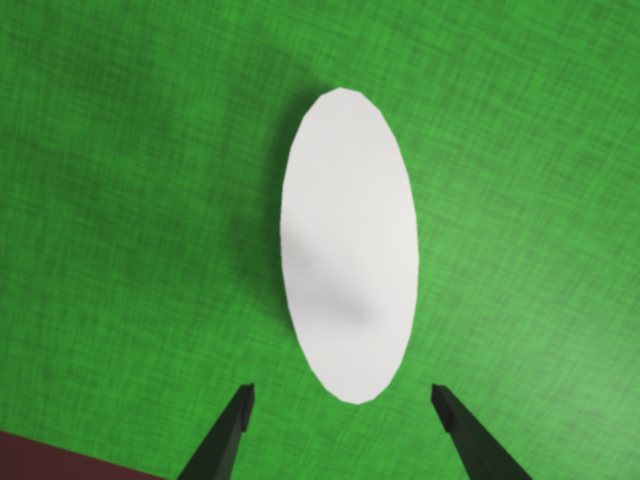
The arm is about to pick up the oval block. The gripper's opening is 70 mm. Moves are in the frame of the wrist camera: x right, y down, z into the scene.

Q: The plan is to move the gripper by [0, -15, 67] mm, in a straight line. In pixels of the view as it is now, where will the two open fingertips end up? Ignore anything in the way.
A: [277, 313] and [392, 314]

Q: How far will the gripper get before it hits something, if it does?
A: About 47 mm
